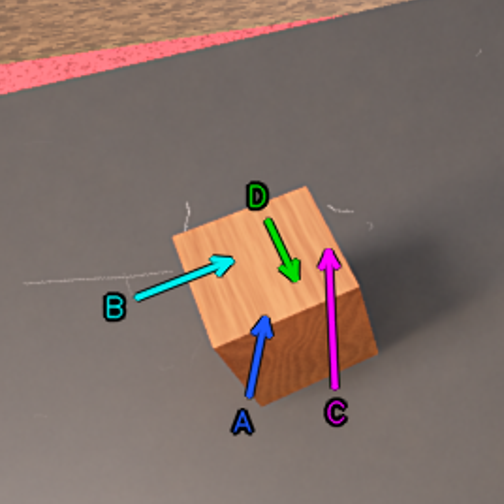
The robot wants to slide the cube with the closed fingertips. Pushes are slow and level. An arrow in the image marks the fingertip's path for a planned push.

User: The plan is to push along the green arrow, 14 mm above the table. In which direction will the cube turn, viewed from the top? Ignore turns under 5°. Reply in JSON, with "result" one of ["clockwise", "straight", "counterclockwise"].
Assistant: {"result": "clockwise"}
